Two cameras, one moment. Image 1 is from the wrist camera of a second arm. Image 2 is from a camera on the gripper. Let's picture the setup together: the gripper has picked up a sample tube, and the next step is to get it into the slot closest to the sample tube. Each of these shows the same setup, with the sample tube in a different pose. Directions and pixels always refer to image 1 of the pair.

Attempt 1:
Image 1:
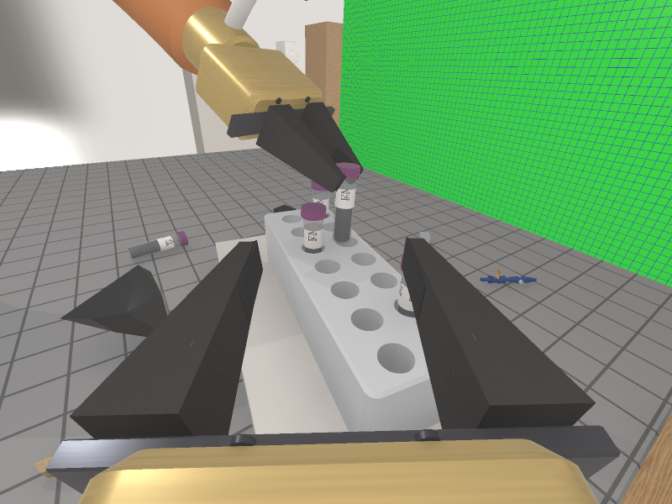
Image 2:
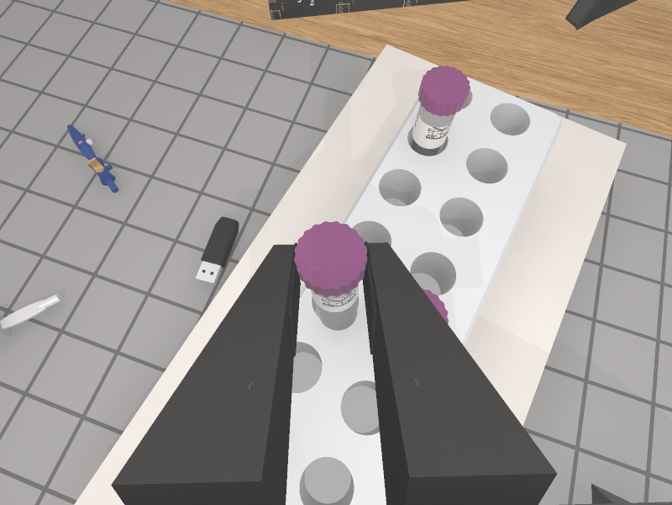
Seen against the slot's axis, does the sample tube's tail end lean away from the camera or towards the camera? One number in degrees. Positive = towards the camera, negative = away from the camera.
-1.6
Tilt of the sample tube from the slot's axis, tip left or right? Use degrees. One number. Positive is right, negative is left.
-1.6
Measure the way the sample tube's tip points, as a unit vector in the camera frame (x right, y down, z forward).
[-0.07, 0.88, 0.46]

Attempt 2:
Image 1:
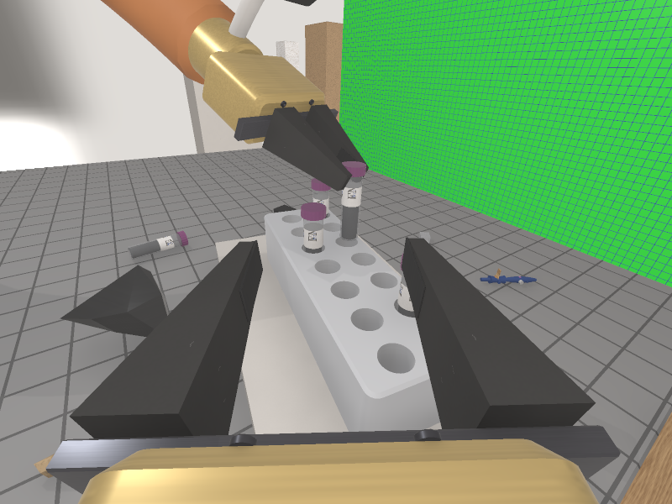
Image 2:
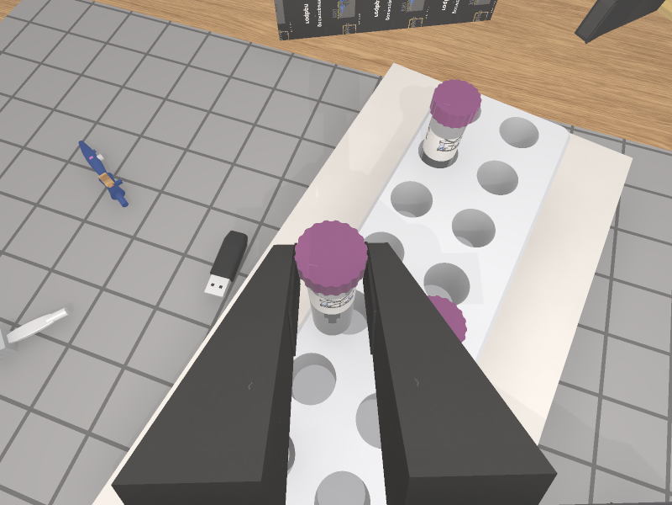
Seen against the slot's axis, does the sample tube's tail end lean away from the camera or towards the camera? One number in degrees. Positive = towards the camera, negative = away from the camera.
0.0
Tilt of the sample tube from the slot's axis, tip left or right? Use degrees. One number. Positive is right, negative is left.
0.0
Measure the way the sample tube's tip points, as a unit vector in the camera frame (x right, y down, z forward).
[-0.04, 0.87, 0.49]

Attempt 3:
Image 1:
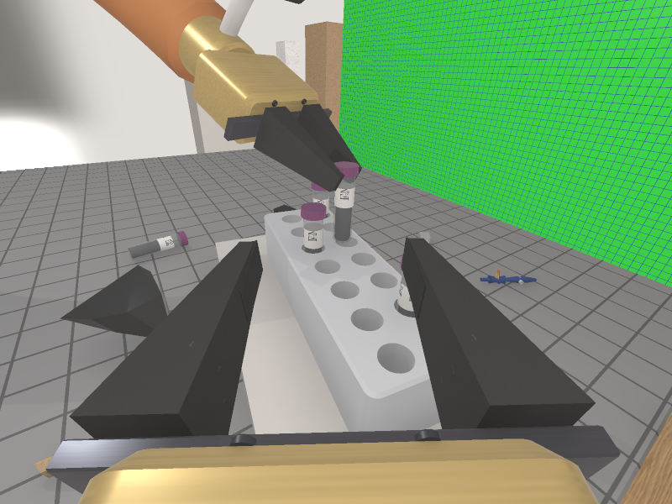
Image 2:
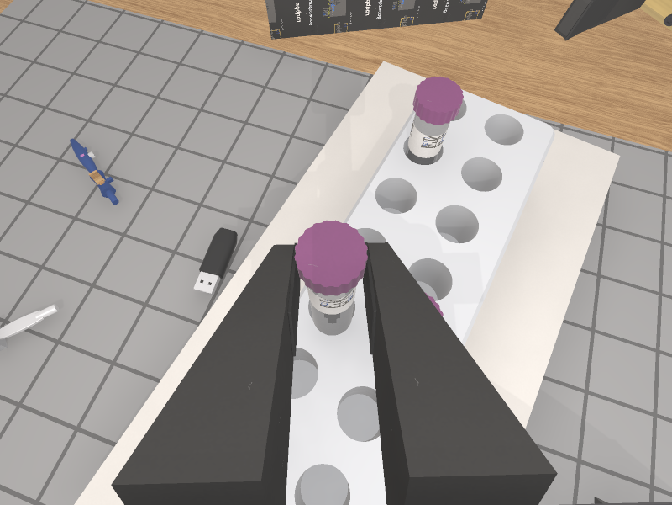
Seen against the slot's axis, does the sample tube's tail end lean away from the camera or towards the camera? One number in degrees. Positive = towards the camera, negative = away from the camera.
0.0
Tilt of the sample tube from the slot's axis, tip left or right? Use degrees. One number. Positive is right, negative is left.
0.0
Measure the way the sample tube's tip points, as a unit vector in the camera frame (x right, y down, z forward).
[-0.04, 0.87, 0.49]
